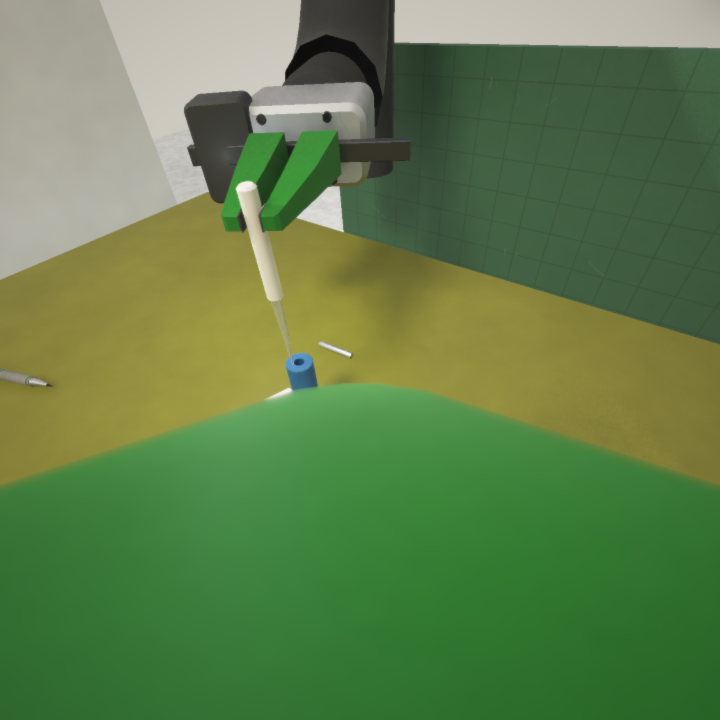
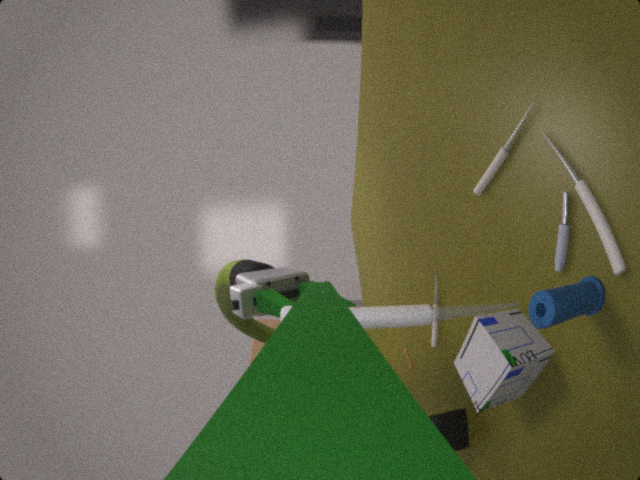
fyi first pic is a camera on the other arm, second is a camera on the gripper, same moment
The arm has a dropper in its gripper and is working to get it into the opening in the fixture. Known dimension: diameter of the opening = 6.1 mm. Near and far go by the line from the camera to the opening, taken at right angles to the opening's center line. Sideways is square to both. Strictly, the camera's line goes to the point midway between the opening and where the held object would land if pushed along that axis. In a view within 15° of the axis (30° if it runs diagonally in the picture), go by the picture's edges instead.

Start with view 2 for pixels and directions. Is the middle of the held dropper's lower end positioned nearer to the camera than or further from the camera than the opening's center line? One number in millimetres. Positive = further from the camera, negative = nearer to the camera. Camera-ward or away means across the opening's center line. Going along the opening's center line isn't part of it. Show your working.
View 2: leading end at (520, 303), opening at (540, 310)
View 1: leading end at (293, 364), opening at (299, 361)
Let g be the gap along the axis, d the offset away from view 2's camera, and s the offset downward in view 2
s ≈ -4.5 mm
In view 2 it looks 8.6 mm out along the axis: 0.64 g + 0.77 d + 0.02 s = 8.6
In view 1 it looks -0.5 mm out along the axis: 0.74 g - 0.66 d + 0.1 s = -0.5
Solving: g = 5.7 mm, d = 6.5 mm
Final answer: 6.5

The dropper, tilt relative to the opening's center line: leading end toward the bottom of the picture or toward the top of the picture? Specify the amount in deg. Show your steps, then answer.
Leading end at (520, 303)
50 mm back along its center line: (413, 315)
If it were straight, that would be at (415, 317)
The difference has a component of 2.5 px toward the top of the picture
At about 2.92 px/mm, that's 2.5 / 2.92 = 0.9 mm
Its tail end leans asin(0.9 / 50) = 1° that way, so its leading end points toward the bottom of the picture
Final answer: down, 1°

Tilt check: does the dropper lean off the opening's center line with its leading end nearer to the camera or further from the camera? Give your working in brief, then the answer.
Leading end at (520, 303)
50 mm back along its center line: (413, 315)
If it were straight, that would be at (415, 317)
The difference has a component of 1.8 px further from the camera
At about 1.08 px/mm, that's 1.8 / 1.08 = 1.7 mm
Its tail end leans asin(1.7 / 50) = 2° that way, so its leading end points nearer to the camera
Final answer: nearer

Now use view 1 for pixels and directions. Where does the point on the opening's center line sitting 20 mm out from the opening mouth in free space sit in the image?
(292, 334)

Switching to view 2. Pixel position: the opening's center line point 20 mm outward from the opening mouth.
(508, 317)

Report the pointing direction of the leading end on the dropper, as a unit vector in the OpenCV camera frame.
[1.00, 0.00, -0.04]

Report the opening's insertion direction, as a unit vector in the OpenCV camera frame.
[1.00, 0.00, 0.00]

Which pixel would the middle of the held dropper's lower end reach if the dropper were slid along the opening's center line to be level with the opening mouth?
(528, 301)

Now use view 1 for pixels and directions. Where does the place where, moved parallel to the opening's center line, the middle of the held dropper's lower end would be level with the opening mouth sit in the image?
(294, 371)
